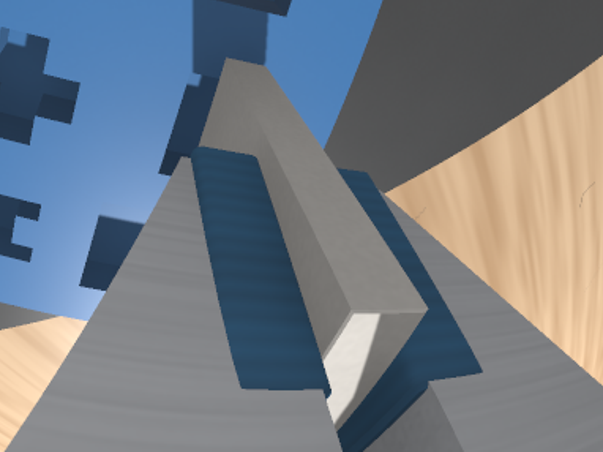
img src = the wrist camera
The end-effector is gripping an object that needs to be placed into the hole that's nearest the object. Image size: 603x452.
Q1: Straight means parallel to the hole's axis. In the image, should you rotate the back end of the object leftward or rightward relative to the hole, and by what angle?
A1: Leftward, 2°
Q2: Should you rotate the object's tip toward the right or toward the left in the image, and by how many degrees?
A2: Toward the right, 2°
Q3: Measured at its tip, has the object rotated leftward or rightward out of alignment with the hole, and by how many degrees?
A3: Leftward, 2°
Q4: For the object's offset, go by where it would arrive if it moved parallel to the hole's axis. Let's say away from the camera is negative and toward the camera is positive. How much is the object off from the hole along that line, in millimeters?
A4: +2.0 mm
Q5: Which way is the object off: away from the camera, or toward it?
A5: toward
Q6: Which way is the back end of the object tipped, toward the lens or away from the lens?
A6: Toward the lens
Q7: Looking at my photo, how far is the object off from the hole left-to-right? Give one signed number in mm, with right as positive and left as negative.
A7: +5.5 mm
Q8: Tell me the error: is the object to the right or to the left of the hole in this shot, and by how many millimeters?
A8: To the right, 5.5 millimeters
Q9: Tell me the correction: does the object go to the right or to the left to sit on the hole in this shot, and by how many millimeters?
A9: To the left, 5.5 millimeters
